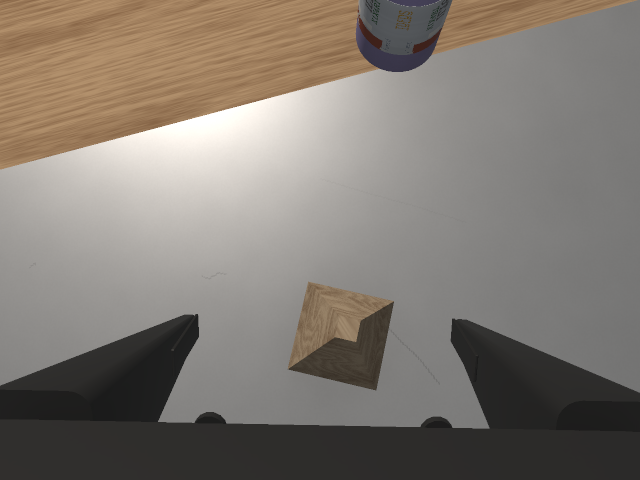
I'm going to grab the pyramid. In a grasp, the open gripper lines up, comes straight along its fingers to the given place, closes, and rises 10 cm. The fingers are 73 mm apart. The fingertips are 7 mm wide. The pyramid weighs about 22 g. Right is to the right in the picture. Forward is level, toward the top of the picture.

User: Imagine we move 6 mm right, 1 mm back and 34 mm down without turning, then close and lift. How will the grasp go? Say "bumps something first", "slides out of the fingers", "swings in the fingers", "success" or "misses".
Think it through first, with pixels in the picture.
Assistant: Open fingertips: [238, 334] and [445, 337]
Their height above the table: 41 mm
Way in: clear.
The fingers overlap it by 16 mm from their tips.
Width at the pads: 18 mm
Once gripped, the pads press on it about 20° from head-on.
Weight: about 22 g
Center of mass: [343, 333]
The pads can hold that.
Answer: success
